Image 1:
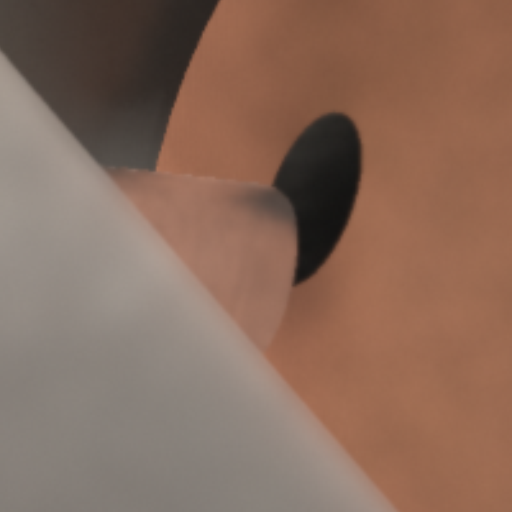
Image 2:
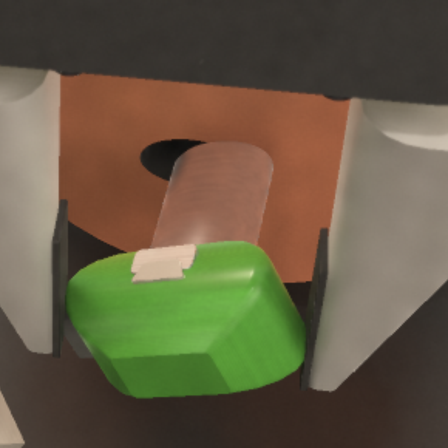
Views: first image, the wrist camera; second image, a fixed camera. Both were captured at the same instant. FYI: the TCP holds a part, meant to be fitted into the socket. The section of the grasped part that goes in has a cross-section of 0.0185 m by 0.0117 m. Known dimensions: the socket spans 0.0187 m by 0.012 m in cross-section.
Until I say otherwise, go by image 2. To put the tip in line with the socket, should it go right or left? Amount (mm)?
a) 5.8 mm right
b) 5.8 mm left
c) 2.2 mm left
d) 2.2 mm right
b

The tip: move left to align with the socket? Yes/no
yes

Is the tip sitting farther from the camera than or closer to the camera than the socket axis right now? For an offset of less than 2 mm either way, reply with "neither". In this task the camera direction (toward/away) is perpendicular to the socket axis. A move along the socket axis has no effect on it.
closer

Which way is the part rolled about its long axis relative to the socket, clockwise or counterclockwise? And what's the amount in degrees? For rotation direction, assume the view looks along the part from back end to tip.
25° counterclockwise

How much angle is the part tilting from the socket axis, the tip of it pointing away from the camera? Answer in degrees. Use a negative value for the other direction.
-1

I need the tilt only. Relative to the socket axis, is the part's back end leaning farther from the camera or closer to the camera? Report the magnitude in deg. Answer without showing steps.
1° farther

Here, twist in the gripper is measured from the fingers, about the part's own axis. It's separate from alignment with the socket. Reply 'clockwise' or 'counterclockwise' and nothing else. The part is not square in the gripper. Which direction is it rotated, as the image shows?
counterclockwise

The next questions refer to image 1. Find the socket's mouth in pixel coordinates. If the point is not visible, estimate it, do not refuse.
(306, 203)

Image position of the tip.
(253, 283)

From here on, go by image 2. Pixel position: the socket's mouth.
(190, 163)

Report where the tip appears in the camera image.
(223, 164)

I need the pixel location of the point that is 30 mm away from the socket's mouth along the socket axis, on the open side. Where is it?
(172, 287)

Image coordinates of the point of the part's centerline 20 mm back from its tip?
(202, 246)

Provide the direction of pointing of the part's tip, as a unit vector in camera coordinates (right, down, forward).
[0.33, -0.66, 0.68]

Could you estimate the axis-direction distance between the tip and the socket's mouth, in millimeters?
3.9

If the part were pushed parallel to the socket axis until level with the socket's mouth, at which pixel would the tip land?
(225, 149)

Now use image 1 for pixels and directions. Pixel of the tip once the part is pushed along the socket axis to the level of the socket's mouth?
(297, 285)

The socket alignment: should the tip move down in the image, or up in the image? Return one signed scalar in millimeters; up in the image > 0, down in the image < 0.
7.4

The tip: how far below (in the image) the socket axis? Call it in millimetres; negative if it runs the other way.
7.4

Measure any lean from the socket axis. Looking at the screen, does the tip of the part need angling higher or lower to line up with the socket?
Higher
